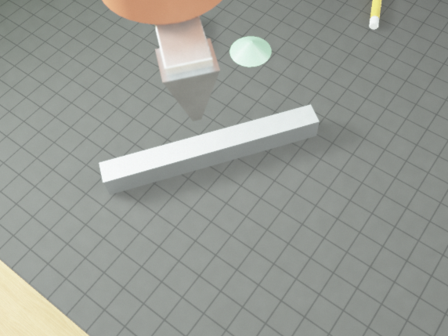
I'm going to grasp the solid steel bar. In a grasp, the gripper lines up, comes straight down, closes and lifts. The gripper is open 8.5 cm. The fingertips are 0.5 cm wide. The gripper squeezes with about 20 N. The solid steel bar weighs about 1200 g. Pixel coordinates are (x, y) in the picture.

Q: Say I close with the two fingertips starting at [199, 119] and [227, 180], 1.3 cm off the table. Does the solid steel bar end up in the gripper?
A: Yes
